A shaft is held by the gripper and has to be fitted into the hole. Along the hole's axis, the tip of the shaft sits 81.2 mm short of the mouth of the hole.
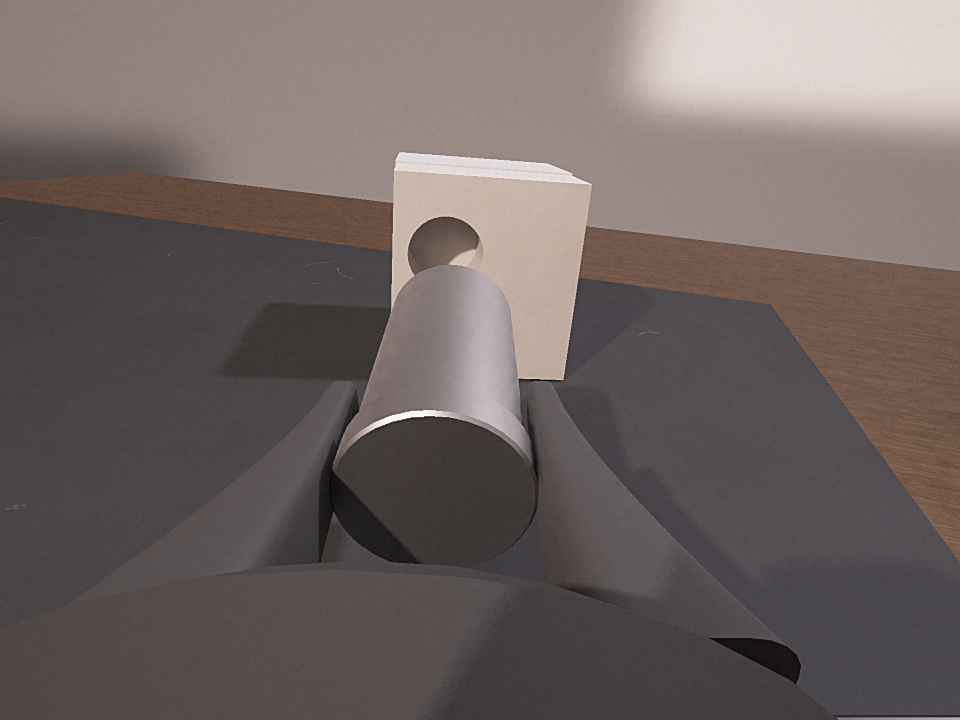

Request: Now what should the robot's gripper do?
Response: Swing the shaft's rear end 5 deg right and 6 deg up in the image, pivoting on its leading end. Shift the shaft 1.9 mm right and 3.6 mm down in the image. Then guide it straight in.

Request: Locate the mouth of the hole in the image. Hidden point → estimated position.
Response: (445, 254)

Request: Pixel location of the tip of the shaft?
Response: (451, 321)

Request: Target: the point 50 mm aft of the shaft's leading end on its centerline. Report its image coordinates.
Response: (437, 466)

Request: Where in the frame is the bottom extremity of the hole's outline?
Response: (446, 291)

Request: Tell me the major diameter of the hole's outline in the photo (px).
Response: 76 px

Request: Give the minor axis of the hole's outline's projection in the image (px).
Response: 75 px

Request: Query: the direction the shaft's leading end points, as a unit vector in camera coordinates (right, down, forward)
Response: [0.00, -0.49, 0.87]

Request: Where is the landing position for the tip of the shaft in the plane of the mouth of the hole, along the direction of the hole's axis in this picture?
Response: (439, 245)

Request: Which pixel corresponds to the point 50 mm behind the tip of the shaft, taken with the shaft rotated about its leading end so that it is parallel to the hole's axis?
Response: (469, 436)

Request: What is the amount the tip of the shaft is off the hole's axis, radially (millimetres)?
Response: 4.1 mm
